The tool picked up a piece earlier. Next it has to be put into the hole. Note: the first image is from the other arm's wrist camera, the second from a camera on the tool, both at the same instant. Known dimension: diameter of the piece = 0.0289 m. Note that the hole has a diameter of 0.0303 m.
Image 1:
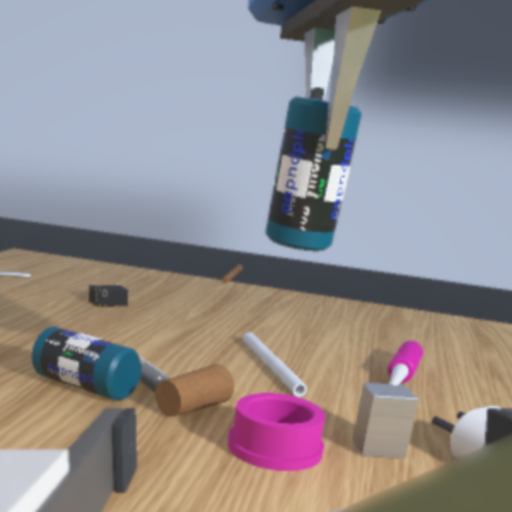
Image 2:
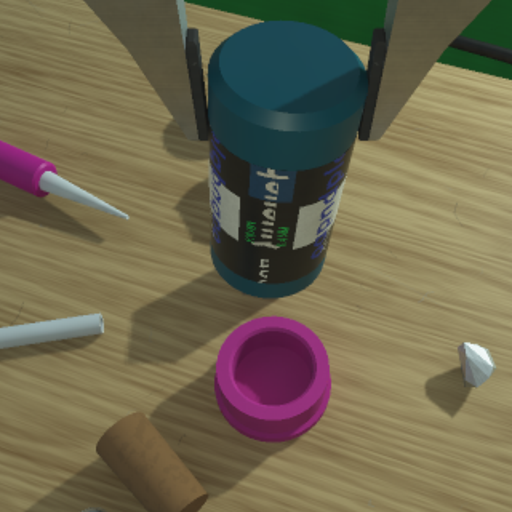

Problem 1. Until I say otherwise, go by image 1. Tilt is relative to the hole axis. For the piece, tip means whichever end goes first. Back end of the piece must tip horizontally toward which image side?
Left
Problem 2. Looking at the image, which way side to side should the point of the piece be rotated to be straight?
Right
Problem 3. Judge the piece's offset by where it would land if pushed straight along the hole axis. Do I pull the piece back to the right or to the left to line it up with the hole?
right
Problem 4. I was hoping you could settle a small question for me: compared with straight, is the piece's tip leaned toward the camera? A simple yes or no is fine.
No
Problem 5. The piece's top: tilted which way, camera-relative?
Toward the camera.
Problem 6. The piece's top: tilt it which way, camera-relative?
Away from the camera.
